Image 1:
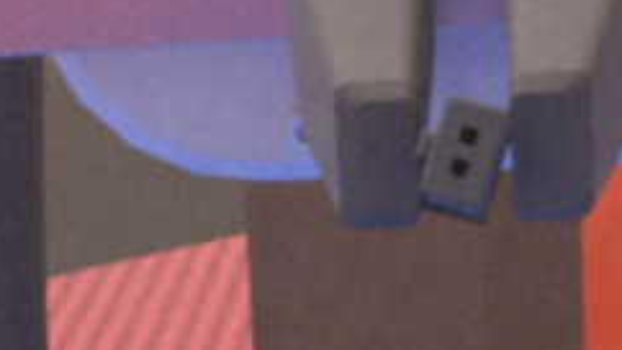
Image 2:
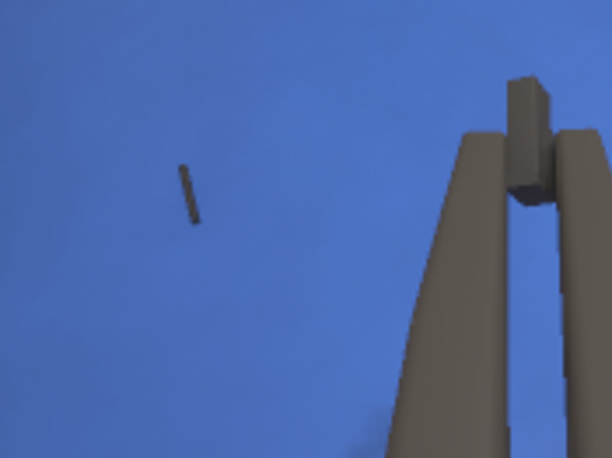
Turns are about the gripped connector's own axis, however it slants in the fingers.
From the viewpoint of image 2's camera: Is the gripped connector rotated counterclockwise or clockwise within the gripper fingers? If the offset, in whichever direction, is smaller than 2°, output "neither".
Counterclockwise
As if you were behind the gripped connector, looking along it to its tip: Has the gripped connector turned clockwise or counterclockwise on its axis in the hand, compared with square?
Counterclockwise
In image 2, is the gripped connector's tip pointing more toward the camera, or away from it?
Away
